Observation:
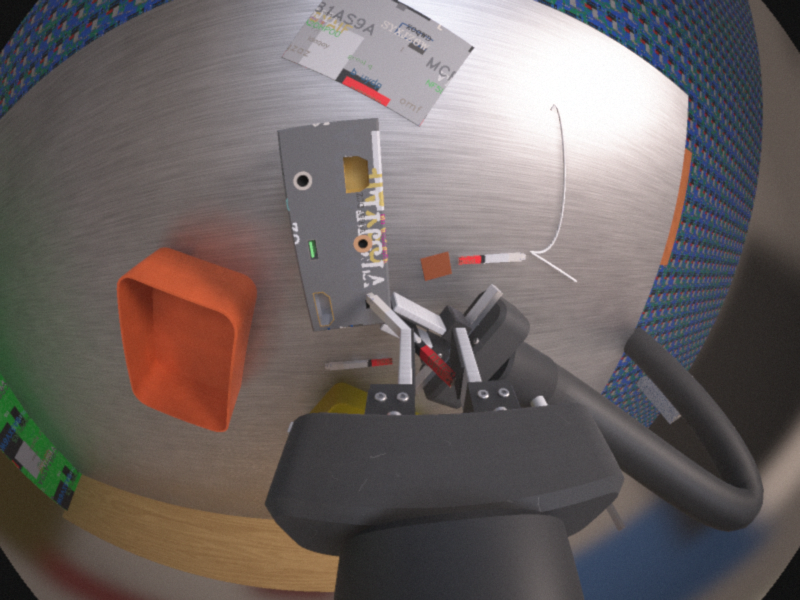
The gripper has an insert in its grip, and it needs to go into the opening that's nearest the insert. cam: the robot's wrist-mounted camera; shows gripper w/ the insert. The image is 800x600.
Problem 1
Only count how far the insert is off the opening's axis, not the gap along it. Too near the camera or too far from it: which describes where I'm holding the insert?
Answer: Too near the camera.

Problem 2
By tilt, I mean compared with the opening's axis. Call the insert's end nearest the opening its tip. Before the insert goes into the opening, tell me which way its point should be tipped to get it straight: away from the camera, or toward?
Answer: Away

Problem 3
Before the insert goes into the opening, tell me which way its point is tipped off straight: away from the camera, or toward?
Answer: Toward

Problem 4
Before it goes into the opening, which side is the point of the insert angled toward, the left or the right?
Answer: It's angled toward the left.

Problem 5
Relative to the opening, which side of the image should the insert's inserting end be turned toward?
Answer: Right
